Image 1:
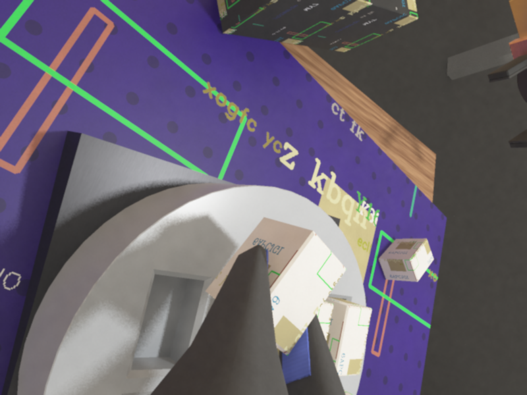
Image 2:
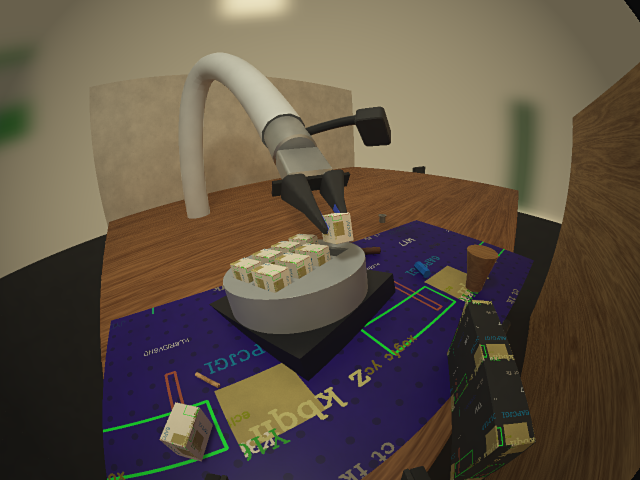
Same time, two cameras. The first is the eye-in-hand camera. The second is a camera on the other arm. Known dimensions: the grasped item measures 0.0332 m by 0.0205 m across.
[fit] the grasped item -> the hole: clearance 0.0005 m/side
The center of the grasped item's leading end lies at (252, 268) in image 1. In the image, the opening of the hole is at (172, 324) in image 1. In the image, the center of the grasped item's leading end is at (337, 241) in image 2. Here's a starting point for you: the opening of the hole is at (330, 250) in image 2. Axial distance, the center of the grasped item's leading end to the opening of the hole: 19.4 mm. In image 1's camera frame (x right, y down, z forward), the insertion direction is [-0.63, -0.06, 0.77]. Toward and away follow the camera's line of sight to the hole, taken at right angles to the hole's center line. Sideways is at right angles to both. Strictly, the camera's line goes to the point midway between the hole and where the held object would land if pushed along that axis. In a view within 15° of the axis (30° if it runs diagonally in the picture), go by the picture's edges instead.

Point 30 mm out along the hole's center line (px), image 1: (215, 353)
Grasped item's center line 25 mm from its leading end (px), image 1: (292, 289)
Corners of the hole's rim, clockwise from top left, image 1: (157, 275), (207, 281), (186, 370), (132, 372)
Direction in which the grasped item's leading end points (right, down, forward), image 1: [-0.53, -0.11, 0.84]
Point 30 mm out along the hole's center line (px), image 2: (326, 226)
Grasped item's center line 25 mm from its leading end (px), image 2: (334, 218)
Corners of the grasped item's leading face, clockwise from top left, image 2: (324, 241), (339, 238), (352, 241), (336, 244)
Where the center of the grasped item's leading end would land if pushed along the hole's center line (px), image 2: (340, 257)
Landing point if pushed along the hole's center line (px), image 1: (222, 259)
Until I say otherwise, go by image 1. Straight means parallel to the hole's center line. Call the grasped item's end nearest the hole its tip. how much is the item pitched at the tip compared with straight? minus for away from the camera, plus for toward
-4.5°
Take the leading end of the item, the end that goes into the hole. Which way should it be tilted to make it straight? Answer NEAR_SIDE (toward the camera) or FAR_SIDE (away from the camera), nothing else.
NEAR_SIDE
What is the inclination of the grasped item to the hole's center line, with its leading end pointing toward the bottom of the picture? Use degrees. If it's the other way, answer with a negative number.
-5.9
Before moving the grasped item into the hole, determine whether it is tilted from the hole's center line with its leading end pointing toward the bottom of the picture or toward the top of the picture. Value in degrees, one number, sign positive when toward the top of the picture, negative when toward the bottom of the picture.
5.9
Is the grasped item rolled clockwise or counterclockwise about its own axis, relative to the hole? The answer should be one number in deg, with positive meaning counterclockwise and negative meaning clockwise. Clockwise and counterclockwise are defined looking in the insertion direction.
-27.0
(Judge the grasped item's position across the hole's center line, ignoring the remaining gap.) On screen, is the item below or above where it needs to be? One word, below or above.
above
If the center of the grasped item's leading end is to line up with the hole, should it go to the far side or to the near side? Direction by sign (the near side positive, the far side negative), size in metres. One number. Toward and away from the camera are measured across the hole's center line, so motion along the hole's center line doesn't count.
0.008
